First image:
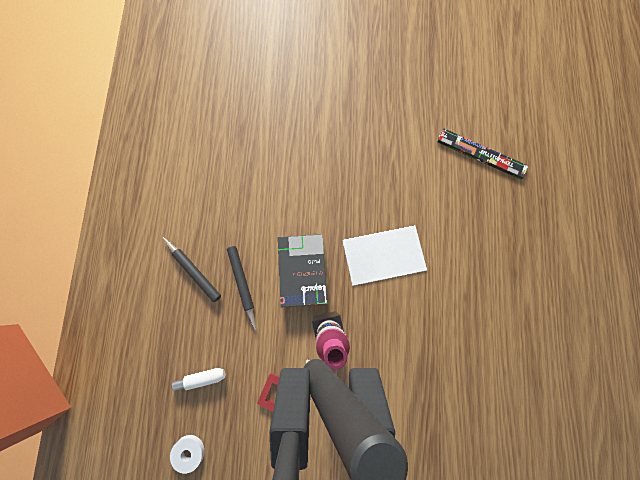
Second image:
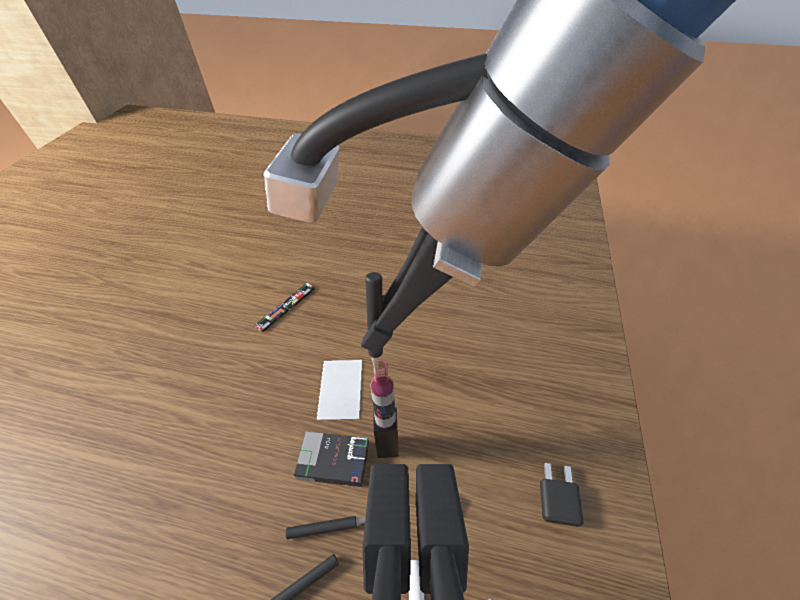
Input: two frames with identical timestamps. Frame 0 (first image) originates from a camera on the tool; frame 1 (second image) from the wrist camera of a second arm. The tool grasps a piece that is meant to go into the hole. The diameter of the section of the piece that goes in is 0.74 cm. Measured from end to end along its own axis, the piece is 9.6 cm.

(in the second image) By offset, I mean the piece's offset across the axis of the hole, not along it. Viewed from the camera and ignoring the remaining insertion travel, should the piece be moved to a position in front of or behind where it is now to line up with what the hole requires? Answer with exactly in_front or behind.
behind
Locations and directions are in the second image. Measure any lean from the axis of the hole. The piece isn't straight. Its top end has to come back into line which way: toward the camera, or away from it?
toward
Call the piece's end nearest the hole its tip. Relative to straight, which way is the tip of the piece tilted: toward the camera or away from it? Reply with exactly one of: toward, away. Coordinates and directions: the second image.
toward
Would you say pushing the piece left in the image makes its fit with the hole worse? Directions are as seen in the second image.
Yes
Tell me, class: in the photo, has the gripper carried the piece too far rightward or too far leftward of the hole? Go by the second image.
It has carried it too far leftward.
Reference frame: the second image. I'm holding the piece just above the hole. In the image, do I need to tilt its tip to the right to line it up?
Yes
